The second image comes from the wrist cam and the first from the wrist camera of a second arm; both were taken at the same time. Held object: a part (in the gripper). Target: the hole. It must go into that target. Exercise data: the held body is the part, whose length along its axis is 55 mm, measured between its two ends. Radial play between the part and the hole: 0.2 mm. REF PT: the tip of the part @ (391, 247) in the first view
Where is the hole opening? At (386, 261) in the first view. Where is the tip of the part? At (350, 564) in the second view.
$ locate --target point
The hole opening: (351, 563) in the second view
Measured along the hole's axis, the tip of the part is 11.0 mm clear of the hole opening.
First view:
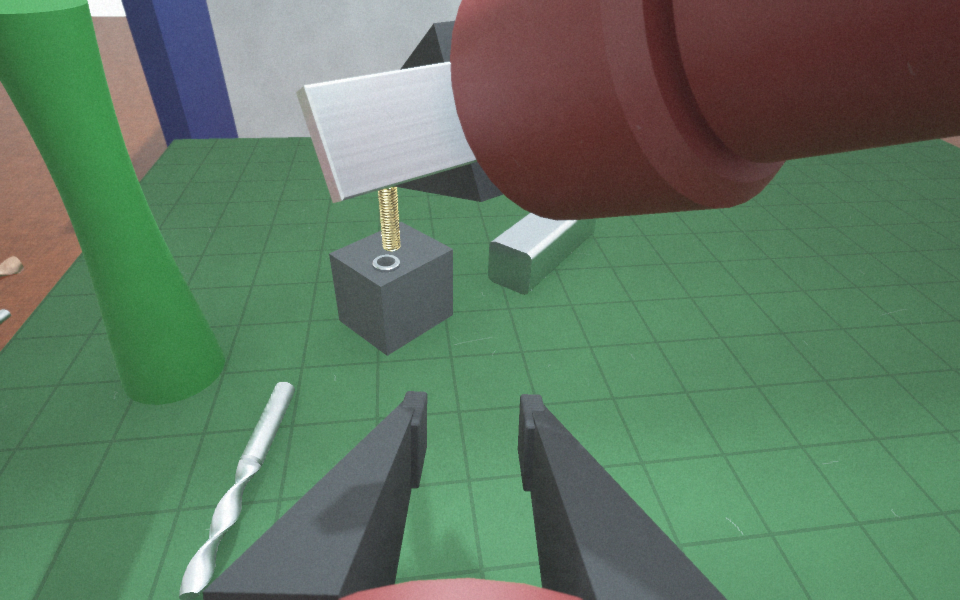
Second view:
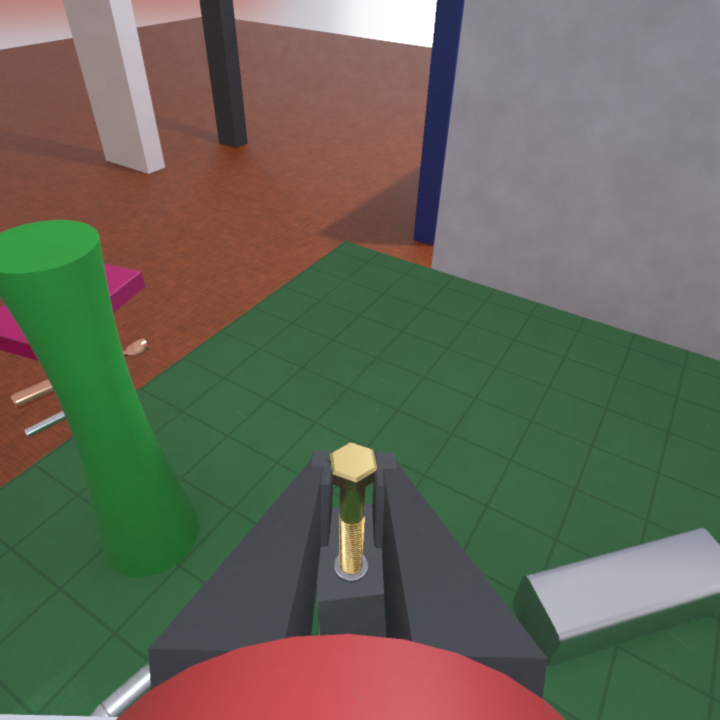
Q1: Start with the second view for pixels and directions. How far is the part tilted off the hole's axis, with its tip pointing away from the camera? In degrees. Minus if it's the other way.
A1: 0
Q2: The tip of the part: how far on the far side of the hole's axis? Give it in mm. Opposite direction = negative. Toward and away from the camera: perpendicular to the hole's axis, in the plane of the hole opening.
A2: -6.5
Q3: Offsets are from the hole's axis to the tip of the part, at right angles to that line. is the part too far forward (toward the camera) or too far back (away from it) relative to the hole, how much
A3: too far forward, 6.5 mm
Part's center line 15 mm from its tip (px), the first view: (389, 216)
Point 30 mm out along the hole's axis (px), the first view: (381, 202)
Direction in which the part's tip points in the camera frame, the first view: [-0.03, 0.80, 0.60]
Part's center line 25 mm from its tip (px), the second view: (351, 522)
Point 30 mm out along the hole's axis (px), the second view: (352, 515)
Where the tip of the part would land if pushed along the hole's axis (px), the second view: (350, 580)
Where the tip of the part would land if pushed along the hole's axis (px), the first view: (393, 267)
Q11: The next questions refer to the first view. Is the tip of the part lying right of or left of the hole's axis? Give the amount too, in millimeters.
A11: 3.0 mm right
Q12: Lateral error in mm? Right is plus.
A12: 3.0 mm
